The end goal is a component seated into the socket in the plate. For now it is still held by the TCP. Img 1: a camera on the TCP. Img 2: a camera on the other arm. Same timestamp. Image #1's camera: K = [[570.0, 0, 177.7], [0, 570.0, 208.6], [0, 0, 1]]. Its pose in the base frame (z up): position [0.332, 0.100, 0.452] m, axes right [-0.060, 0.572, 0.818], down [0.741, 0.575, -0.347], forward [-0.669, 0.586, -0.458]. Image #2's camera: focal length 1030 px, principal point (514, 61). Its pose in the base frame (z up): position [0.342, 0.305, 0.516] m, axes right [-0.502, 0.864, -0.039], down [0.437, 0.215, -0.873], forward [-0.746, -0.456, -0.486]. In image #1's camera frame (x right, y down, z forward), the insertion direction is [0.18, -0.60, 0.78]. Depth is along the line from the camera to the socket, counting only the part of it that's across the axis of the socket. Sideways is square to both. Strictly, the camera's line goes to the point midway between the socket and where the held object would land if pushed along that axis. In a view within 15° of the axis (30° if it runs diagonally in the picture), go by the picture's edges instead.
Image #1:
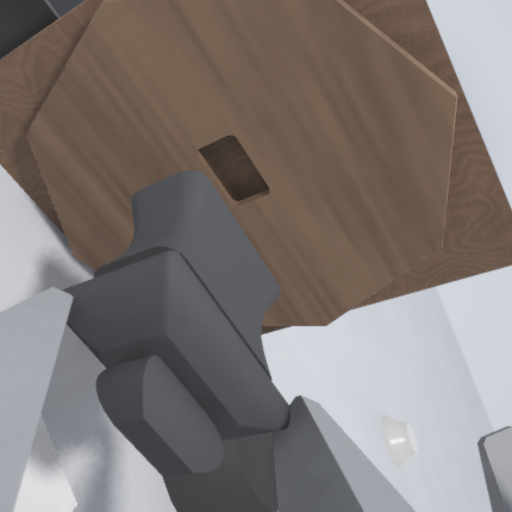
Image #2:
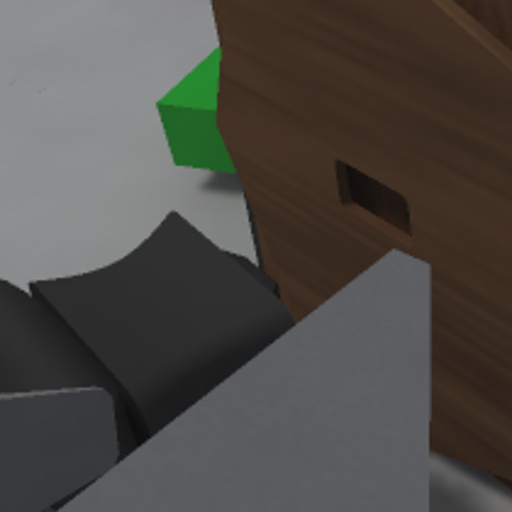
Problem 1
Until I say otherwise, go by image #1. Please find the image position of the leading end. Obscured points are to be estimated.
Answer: (211, 233)
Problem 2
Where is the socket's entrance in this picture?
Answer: (233, 172)
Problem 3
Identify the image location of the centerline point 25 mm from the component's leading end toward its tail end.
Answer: (192, 306)
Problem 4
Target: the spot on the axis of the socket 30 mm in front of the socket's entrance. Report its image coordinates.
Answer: (220, 242)
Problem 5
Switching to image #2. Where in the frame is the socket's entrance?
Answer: (372, 202)
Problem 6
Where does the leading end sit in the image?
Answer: (263, 281)
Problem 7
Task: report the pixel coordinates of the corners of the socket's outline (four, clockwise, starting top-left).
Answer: (333, 156), (407, 197), (413, 250), (341, 206)
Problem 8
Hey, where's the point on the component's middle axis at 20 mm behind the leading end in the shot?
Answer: (162, 340)
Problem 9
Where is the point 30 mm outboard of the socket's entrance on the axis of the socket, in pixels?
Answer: (243, 282)
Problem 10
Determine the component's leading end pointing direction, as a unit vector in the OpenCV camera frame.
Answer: [0.71, -0.37, 0.60]
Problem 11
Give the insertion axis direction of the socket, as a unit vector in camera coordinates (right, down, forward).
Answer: [0.67, -0.38, 0.63]
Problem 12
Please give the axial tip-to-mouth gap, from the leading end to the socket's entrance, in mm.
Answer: 25.9
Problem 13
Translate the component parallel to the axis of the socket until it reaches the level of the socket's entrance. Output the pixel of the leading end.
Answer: (372, 213)
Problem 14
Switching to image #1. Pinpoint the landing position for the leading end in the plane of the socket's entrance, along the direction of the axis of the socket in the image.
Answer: (223, 174)
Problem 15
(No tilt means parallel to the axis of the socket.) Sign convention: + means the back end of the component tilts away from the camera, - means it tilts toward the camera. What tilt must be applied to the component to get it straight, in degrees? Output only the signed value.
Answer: +2
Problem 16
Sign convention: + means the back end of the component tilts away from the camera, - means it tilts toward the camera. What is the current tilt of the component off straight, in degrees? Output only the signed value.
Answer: -2
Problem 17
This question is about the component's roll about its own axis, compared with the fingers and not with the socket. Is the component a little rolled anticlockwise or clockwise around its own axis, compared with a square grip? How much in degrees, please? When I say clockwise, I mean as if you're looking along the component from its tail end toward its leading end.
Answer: 31° clockwise
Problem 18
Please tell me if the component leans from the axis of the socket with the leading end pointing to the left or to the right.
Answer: Right
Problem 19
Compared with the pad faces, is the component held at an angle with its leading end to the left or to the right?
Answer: Right
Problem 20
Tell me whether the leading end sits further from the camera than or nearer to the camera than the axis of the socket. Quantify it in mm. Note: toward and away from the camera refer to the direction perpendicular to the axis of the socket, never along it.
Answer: 1.4 mm further
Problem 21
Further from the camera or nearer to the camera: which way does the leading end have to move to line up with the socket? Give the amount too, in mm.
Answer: 1.4 mm nearer
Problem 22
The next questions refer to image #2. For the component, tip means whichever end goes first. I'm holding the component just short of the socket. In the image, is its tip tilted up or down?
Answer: Down
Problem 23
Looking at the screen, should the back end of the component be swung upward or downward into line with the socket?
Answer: downward
